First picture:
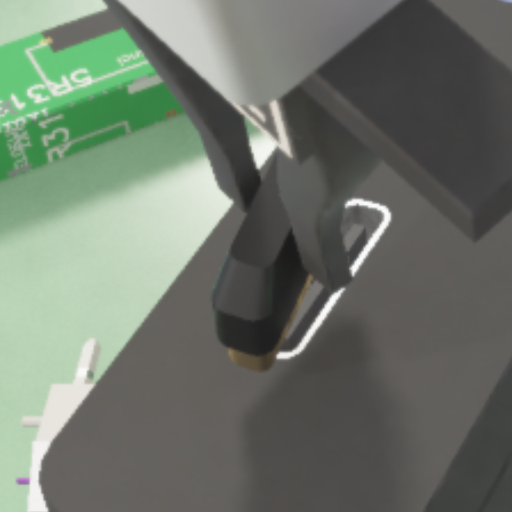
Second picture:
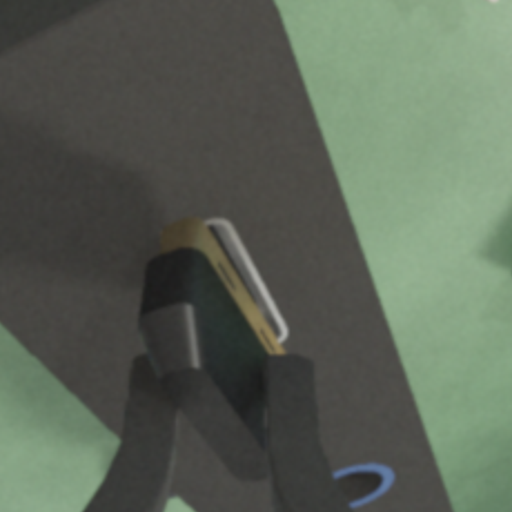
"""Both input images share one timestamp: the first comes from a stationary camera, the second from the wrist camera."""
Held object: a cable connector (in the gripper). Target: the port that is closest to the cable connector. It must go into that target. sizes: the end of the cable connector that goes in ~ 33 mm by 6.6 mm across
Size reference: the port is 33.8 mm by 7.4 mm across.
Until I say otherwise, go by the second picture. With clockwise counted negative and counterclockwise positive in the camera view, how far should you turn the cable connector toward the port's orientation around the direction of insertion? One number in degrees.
-5°
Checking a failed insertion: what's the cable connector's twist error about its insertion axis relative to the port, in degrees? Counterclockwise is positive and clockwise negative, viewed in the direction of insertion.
5°
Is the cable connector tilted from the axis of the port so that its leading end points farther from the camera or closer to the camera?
farther
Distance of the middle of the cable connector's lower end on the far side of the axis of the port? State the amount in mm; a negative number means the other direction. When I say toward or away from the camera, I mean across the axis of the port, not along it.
-8
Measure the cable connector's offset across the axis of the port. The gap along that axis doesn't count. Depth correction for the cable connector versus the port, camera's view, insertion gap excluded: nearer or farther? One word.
farther
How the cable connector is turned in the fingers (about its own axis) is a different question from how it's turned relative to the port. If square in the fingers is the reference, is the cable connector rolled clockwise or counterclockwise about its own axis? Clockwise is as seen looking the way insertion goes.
counterclockwise
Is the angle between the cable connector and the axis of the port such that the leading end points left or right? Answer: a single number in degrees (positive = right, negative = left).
13
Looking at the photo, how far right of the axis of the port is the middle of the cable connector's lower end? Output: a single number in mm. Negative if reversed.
-1
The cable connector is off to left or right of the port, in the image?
Left
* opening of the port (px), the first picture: [321, 276]
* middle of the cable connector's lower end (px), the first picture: [289, 278]
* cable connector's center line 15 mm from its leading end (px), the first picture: [285, 228]
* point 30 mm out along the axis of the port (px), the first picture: [295, 134]
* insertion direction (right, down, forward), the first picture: [0.00, 0.70, 0.72]
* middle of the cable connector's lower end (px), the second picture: [228, 298]
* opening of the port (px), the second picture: [236, 292]
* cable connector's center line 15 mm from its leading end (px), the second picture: [224, 371]
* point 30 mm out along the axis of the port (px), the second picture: [282, 442]
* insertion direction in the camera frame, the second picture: [-0.21, -0.82, 0.54]
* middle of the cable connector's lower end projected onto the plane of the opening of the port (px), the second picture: [217, 262]
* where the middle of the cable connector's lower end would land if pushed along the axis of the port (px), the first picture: [296, 313]
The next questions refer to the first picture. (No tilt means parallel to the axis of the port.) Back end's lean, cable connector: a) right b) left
a
